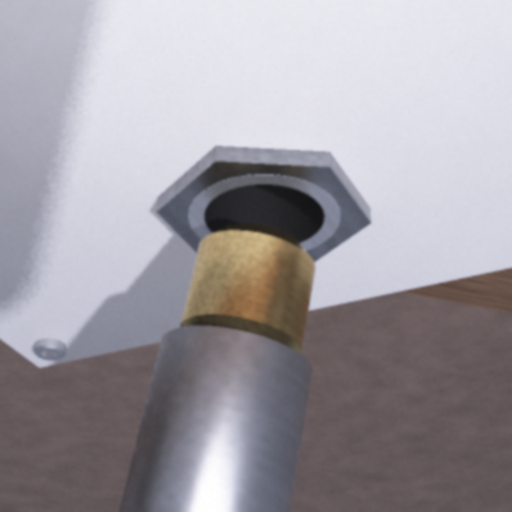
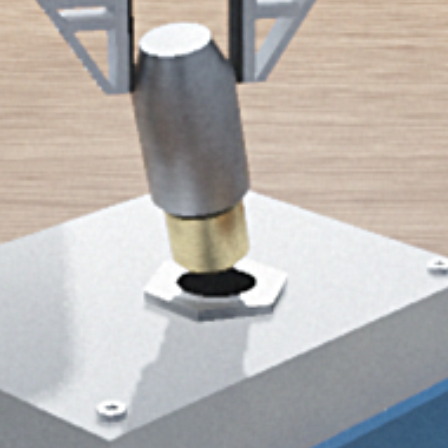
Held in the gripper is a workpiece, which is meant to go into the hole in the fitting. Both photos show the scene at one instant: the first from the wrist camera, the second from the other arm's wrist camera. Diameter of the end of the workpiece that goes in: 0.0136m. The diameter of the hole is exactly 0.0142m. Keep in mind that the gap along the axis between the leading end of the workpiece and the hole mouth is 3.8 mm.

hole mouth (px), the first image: (264, 217)
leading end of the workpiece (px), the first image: (260, 242)
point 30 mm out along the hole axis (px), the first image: (264, 467)
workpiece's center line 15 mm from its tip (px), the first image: (234, 366)
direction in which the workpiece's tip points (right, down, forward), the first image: [0.21, -0.83, 0.52]
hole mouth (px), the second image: (216, 281)
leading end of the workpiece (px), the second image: (212, 260)
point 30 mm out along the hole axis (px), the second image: (215, 113)
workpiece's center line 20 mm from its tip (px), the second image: (195, 157)
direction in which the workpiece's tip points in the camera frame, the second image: [0.08, 0.80, 0.59]
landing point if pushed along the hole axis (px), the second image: (212, 280)
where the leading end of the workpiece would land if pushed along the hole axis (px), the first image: (260, 214)
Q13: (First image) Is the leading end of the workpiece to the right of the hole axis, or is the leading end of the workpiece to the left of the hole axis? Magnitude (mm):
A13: 0.5 mm left
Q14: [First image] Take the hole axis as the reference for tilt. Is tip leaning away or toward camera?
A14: toward
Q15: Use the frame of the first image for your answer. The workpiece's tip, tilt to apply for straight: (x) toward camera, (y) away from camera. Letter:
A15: y
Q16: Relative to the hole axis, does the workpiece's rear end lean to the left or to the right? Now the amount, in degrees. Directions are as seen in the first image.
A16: 11° left
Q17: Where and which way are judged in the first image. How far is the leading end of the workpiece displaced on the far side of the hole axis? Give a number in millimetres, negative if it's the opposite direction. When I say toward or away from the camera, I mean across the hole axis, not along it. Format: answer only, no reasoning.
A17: -0.7
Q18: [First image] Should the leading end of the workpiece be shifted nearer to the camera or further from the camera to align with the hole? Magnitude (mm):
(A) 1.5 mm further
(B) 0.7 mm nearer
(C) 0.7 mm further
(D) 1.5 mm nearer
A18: C
